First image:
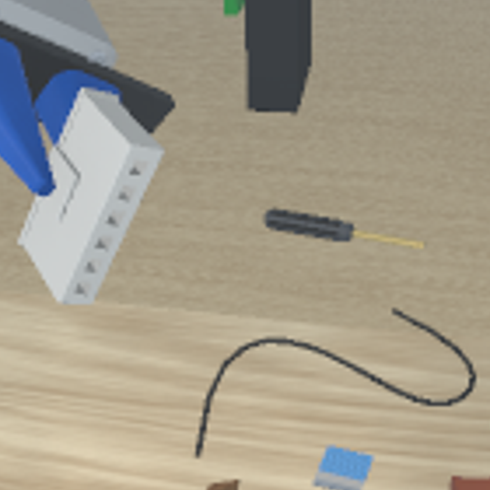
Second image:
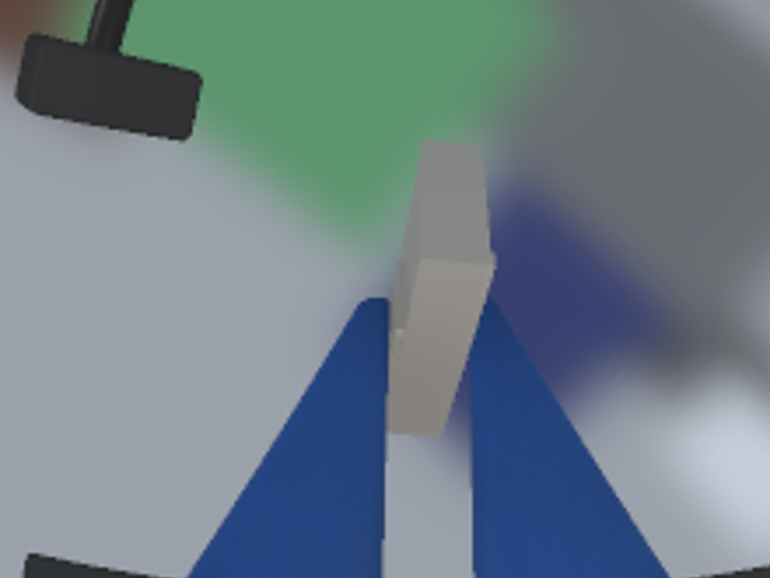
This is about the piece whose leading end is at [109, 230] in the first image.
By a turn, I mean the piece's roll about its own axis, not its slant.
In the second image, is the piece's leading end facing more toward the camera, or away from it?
Away
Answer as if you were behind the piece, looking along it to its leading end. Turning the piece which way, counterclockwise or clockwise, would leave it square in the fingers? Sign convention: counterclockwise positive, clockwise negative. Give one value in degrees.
8.5
